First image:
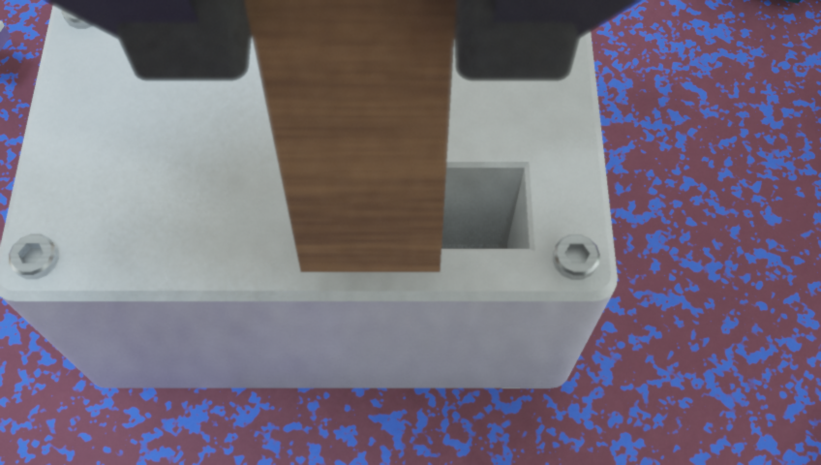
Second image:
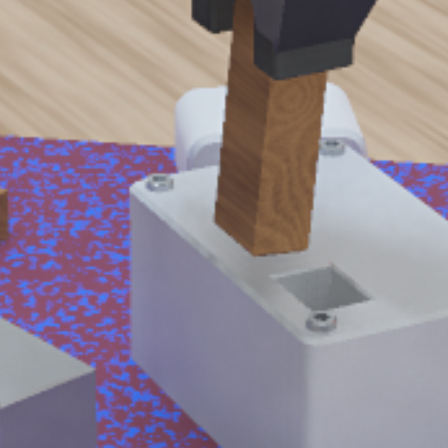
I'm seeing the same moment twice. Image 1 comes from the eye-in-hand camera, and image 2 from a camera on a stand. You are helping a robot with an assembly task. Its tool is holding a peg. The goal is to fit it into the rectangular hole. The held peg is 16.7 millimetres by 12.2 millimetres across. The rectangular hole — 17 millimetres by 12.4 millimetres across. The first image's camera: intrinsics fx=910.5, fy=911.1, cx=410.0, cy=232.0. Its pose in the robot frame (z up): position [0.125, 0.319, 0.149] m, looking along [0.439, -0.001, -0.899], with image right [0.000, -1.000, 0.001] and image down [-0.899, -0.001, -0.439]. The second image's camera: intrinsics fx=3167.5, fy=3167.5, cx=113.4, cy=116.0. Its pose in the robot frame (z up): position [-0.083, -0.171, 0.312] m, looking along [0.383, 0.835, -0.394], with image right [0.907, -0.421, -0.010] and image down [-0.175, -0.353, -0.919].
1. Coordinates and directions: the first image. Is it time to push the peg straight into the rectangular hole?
Not yet. Tilt the peg's tail end 6° closer to the camera, pivoting on its tip. Move the peg 11.9 mm right and 7.7 mm farther from the camera. Then slide it straight in.
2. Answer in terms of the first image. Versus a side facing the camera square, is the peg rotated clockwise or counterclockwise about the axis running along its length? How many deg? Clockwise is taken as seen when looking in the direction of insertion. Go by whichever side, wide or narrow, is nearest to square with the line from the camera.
Clockwise, 4°
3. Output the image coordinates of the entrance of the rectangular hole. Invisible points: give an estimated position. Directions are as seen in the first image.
[464, 205]
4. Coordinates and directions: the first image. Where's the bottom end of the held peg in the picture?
[371, 233]
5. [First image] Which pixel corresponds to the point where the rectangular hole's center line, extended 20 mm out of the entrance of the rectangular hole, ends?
[474, 124]
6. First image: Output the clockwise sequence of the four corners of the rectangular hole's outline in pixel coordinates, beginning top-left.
[401, 165], [525, 165], [530, 247], [401, 246]
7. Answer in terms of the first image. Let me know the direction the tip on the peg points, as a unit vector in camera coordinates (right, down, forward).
[0.00, 0.52, 0.85]
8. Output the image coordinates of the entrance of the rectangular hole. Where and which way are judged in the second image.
[322, 287]
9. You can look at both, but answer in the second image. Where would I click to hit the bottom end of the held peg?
[260, 239]
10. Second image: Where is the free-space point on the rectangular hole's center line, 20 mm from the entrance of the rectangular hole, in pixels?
[324, 193]
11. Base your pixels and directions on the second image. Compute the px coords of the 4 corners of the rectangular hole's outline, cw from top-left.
[273, 276], [329, 263], [372, 298], [315, 311]
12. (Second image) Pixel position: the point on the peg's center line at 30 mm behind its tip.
[275, 95]
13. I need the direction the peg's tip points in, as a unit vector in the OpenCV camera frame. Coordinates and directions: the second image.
[-0.08, 0.93, 0.36]
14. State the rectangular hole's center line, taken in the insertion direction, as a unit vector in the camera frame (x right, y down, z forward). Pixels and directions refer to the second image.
[0.01, 0.92, 0.39]
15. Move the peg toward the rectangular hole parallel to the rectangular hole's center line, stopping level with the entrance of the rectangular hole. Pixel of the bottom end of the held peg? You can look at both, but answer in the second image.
[259, 269]
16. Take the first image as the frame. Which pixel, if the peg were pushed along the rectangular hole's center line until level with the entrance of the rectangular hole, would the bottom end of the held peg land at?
[373, 255]
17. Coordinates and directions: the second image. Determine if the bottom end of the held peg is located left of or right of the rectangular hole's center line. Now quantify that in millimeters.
Left, 12.2 mm
